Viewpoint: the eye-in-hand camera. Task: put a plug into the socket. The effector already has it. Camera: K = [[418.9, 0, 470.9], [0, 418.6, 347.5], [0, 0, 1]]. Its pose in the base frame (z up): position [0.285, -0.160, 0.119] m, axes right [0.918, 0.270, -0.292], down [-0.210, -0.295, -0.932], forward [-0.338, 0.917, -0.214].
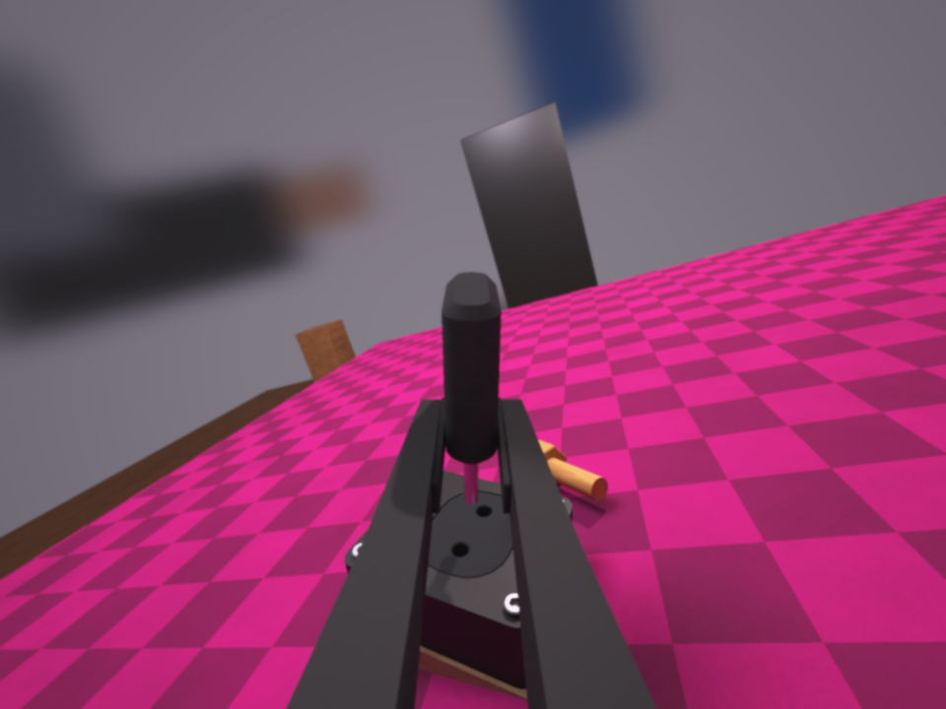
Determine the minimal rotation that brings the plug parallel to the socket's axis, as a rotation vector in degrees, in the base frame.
[-4, -6, 1]
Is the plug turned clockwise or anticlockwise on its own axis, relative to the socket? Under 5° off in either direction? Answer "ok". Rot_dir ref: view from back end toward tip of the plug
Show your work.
Across its tip, its midline runs from (464, 478) to (477, 478)
Matched to the socket, that would run from (465, 476) to (477, 480)
So it's rolled about 25° anticlockwise
Final answer: Anticlockwise
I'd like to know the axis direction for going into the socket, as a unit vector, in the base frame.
[-0.23, 0.04, -0.97]
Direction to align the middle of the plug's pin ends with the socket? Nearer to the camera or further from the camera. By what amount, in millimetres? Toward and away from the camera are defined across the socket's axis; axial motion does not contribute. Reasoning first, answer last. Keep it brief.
Tip at (471, 478), socket at (472, 528)
Gap along the axis ≈ 23.4 mm
Pushed straight in, it lands at (477, 537)
Its miss has a component of 8.6 px nearer to the camera
Scale that way ≈ 2.19 px/mm
Offset = 8.6 / 2.19 = 3.9 mm
Final answer: Further, 3.9 mm
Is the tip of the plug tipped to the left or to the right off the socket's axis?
Left
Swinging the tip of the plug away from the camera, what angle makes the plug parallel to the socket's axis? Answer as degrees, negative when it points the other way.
-6
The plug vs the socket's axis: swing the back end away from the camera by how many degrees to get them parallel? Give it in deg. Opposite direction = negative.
6
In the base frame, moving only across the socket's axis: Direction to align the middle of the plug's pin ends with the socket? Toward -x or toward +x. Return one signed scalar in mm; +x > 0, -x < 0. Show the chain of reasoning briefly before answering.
Move to the right ≈ -1.2 mm, along [0.92, 0.33, -0.20]
Move further from the camera ≈ 3.9 mm, along [-0.31, 0.94, 0.11]
x: -1.2 × 0.92 + 3.9 × -0.31 = -2.3 mm
Final answer: -2.3
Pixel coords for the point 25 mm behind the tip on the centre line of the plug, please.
(471, 410)
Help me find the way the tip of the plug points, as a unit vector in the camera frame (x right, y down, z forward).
[0.00, 0.91, 0.41]
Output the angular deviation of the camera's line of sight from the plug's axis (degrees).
49°
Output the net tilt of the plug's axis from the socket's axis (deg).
7°
